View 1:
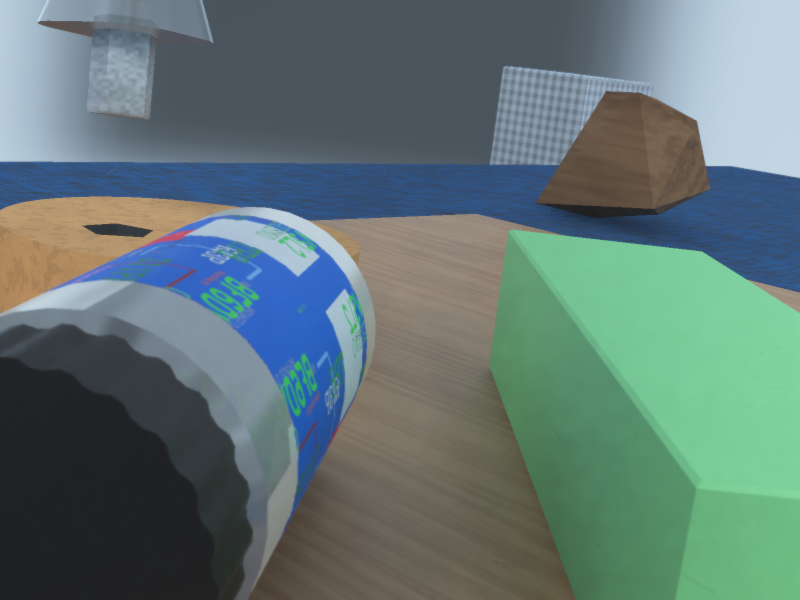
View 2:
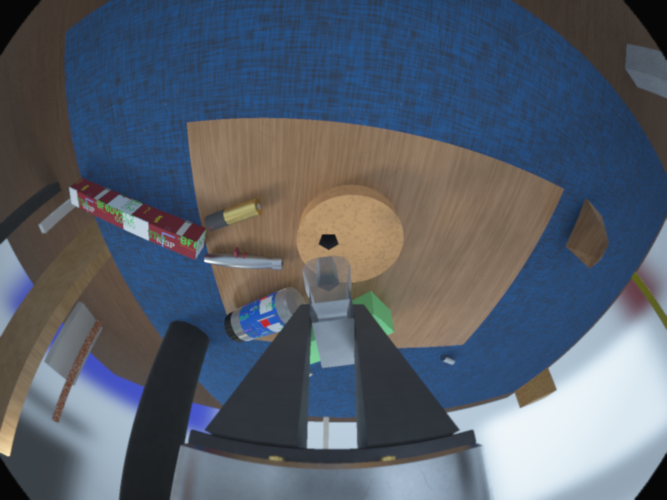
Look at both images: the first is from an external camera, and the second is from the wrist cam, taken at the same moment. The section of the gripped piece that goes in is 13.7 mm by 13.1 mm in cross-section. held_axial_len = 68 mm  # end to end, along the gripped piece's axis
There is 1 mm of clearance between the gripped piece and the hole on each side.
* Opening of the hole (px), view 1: [118, 230]
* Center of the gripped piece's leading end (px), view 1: [119, 115]
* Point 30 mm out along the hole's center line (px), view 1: [127, 96]
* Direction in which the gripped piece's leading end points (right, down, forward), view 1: [-0.11, 0.99, 0.10]
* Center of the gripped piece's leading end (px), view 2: [325, 263]
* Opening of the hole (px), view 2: [328, 241]
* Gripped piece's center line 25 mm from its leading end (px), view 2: [328, 287]
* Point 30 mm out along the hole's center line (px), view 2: [328, 267]
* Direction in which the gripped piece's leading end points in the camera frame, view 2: [-0.09, -0.56, 0.83]
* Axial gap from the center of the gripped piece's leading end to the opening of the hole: 0.0257 m
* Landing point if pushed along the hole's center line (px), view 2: [326, 241]
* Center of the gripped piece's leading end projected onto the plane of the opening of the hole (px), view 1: [112, 230]

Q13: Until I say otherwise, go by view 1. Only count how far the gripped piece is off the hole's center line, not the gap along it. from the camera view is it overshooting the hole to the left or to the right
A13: to the left

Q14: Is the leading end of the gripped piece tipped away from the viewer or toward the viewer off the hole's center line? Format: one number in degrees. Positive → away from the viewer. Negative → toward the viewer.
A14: -7

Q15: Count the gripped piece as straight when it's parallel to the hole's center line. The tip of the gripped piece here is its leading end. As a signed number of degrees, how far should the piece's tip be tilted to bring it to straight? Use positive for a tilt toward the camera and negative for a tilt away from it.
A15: -7°

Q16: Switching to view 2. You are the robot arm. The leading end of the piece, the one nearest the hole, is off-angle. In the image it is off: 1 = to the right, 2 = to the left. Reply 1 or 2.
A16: 2

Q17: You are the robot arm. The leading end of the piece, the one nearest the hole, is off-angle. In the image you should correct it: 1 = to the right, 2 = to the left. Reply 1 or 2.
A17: 1
